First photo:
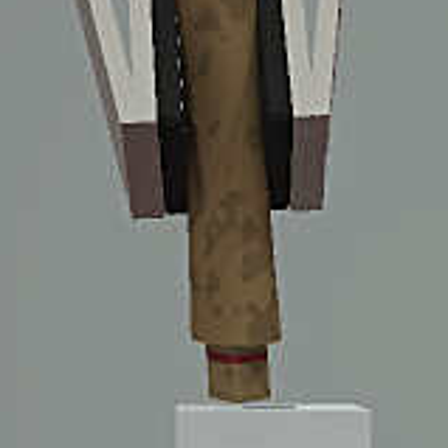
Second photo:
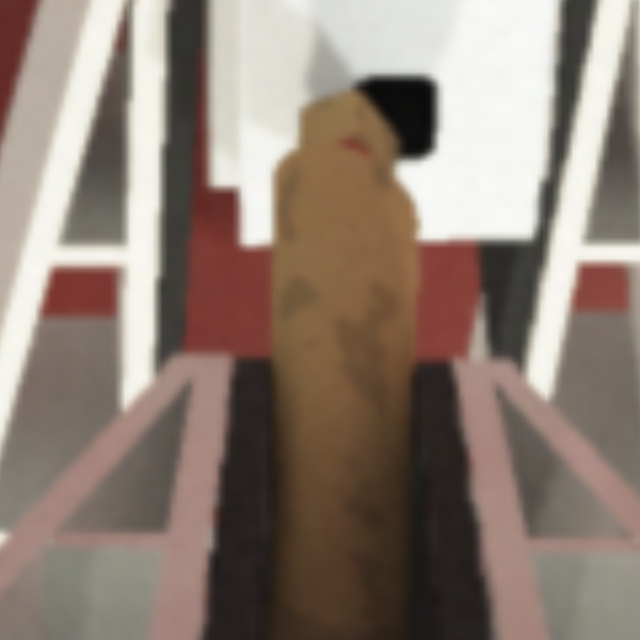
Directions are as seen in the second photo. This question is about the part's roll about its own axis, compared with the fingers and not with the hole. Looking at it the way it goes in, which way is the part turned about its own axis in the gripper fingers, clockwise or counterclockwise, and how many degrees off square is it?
29.7° counterclockwise

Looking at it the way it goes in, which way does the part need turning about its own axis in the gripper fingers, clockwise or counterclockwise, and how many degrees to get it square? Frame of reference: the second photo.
29.7° clockwise

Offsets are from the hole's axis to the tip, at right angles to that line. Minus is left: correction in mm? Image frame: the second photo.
2 mm

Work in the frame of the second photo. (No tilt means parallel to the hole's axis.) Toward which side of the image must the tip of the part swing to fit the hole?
Left

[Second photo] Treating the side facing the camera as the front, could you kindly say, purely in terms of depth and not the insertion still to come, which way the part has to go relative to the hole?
Toward the back

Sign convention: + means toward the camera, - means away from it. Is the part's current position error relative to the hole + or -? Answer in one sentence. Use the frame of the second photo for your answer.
The error is +.

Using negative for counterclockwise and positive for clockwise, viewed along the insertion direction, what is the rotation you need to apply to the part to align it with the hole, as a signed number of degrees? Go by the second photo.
+29.7°

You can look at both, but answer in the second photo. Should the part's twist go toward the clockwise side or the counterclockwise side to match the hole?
clockwise

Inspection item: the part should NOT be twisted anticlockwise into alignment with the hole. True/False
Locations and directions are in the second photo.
True

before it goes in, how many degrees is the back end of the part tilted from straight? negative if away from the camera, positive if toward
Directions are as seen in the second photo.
-9.6°
